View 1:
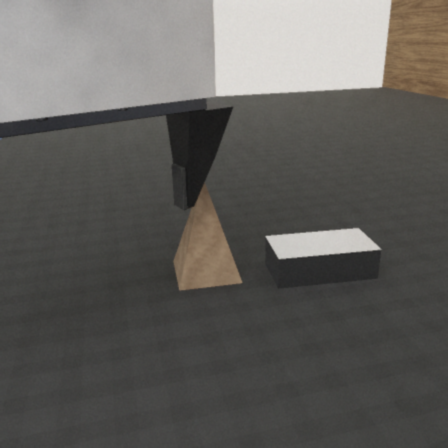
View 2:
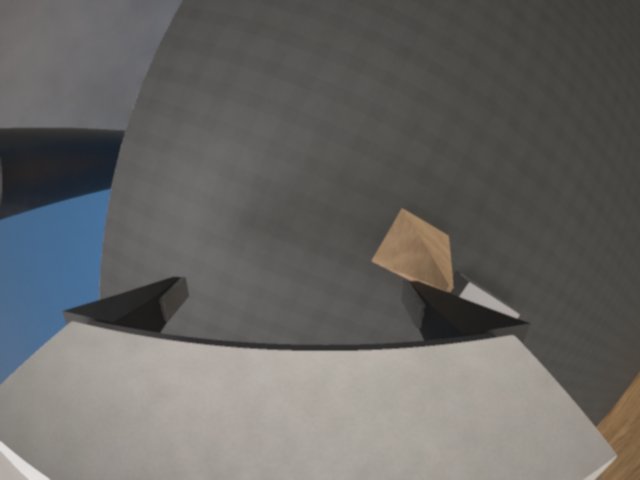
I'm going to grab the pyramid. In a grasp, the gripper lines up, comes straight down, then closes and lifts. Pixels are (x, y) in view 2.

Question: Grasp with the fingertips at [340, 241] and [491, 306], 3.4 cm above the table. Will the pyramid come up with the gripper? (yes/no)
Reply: yes
